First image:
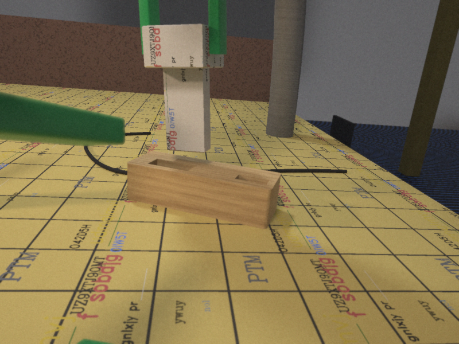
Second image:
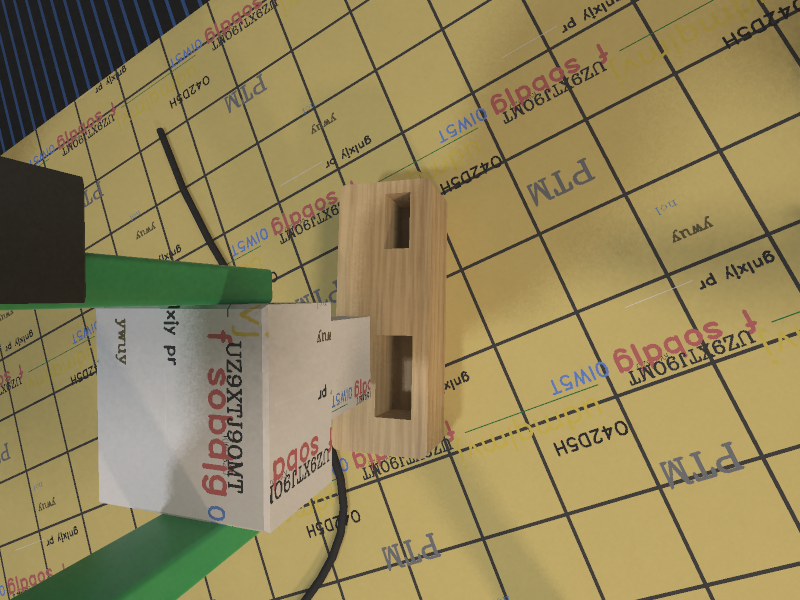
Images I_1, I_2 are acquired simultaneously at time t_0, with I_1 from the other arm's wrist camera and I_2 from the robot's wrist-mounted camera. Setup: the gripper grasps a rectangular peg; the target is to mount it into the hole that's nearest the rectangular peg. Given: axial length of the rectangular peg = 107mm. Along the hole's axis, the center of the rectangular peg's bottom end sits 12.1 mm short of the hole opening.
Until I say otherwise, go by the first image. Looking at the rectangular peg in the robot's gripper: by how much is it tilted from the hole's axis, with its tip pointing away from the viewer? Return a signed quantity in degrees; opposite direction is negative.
-2
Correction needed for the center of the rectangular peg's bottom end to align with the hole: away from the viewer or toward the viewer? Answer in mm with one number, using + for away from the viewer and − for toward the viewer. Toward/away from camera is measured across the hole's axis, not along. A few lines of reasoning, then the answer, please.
The first image: tip at [189, 149], hole at [171, 164]
The second image: tip at [355, 356], hole at [393, 376]
Let g be the gap along the axis, d the offset away from the first image's camera, and s the offset to the right in the first image
s ≈ 15.2 mm
In the first image it looks 14.4 mm out along the axis: 0.95 g + 0.31 d - 0.01 s = 14.4
In the second image it looks 15.2 mm out along the axis: 0.34 g + 0.93 d + 0.14 s = 15.2
Solving: g = 12.2 mm, d = 9.6 mm
Answer: -9.6
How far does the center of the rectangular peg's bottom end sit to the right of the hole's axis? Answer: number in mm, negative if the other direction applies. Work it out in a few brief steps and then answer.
Tip at [189, 149], hole at [171, 164]
Gap along the axis ≈ 12.1 mm
Pushed straight in, it lands at [188, 162]
Its miss has a component of 16.4 px to the right
Scale that way ≈ 1.08 px/mm
Offset = 16.4 / 1.08 = 15.2 mm
Answer: 15.2
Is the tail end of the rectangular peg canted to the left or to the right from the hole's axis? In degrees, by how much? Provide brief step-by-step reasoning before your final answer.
Tip at [189, 149]
50 mm back along its center line: [187, 95]
If it were straight, that would be at [191, 96]
The difference has a component of 4.5 px to the left
At about 1.12 px/mm, that's 4.5 / 1.12 = 4.0 mm
Its tail end leans asin(4.0 / 50) = 5° that way, so its tip points to the right
Answer: 5° left
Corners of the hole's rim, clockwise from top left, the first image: [147, 163], [157, 158], [195, 165], [187, 171]
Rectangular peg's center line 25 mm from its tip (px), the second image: [330, 363]
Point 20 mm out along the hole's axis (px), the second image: [378, 380]
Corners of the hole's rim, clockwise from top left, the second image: [376, 335], [412, 335], [411, 420], [374, 417]
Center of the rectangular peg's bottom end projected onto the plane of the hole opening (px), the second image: [365, 355]
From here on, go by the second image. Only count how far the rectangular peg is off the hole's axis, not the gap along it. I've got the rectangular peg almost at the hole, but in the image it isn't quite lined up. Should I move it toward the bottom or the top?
bottom
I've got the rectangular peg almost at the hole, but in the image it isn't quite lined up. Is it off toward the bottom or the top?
top
